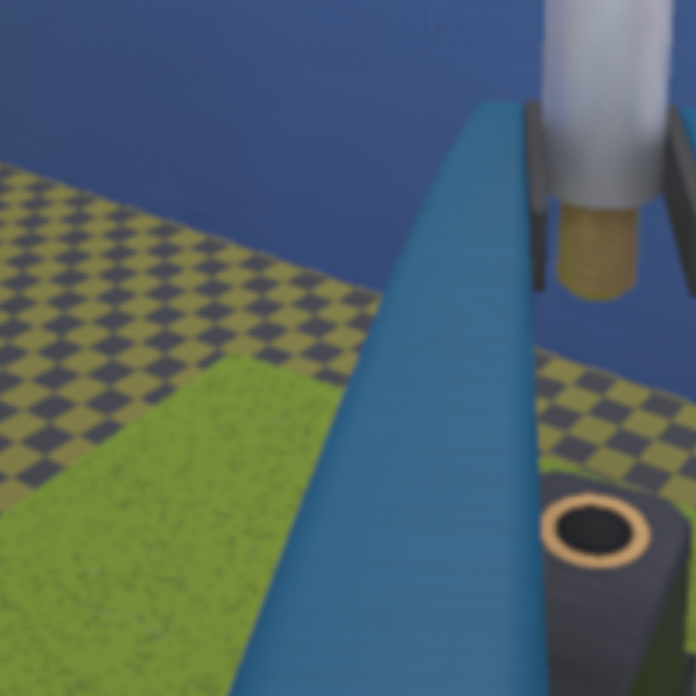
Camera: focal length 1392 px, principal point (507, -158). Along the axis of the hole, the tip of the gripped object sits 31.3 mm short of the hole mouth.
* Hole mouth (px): (594, 530)
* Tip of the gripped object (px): (595, 287)
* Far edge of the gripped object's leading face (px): (596, 274)
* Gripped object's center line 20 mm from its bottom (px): (603, 136)
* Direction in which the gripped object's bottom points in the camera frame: [-0.03, 0.99, 0.17]
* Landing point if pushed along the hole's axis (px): (585, 512)
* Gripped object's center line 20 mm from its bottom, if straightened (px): (603, 136)
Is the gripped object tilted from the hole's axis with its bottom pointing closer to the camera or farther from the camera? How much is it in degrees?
0 deg
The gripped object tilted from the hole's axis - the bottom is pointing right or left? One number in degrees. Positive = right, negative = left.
0
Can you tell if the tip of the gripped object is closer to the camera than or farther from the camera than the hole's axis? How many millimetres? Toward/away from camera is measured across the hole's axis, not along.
3.4 mm farther
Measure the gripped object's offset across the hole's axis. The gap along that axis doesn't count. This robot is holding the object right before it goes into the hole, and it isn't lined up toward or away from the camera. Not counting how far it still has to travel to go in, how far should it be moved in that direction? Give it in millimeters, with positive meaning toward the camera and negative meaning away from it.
+3.4 mm
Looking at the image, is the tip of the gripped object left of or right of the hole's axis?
Left
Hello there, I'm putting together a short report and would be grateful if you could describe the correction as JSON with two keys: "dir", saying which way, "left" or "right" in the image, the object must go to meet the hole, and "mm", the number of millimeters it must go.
{"dir": "right", "mm": 1.3}
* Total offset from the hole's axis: 3.7 mm
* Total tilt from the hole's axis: 0 deg
